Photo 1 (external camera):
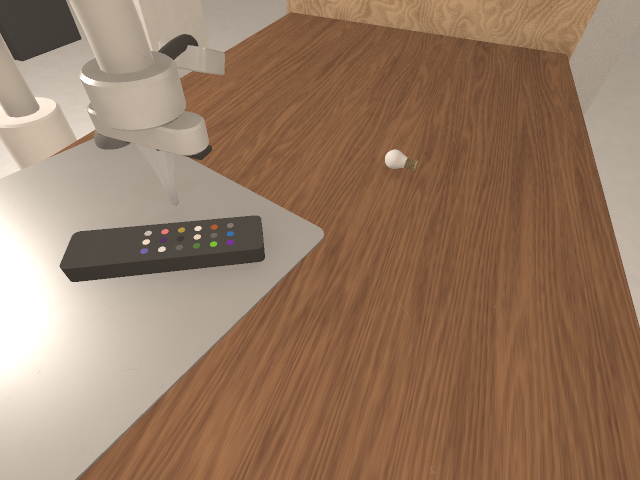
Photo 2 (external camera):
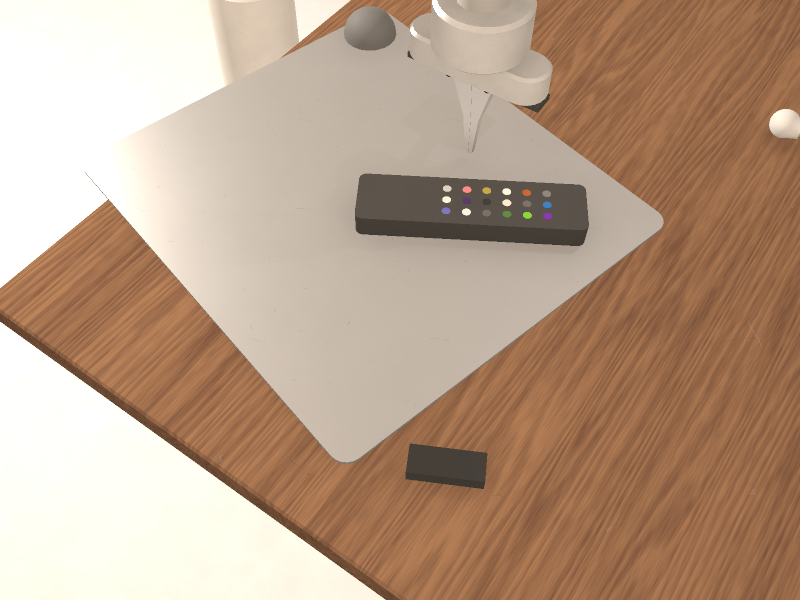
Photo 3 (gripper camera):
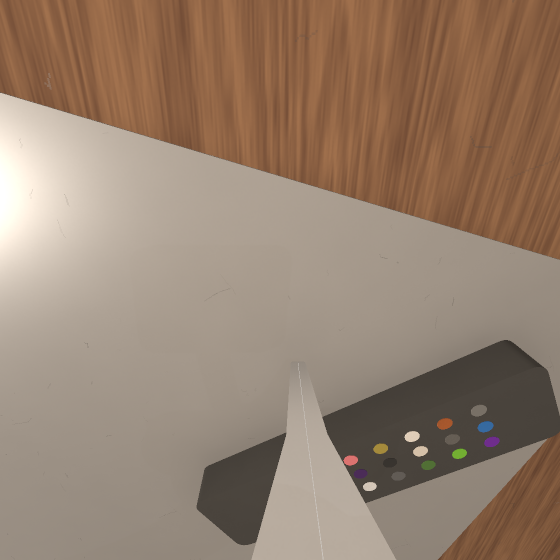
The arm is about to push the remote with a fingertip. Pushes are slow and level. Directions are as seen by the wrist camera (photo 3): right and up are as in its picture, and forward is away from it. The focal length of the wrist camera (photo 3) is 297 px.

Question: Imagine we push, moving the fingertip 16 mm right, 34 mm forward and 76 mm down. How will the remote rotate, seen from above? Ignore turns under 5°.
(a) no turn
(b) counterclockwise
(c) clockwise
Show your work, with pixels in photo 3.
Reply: The push goes from [297, 364] to [321, 480].
In photo 3, it goes mostly down.
The center of mass is at [362, 452]. Projected to the push's height, it's at [361, 448].
The push's line passes left of the center of mass.
Pushing down, left of the center of mass, turns it counterclockwise.
Answer: b

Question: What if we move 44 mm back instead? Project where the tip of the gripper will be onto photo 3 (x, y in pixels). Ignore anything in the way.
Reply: [306, 404]
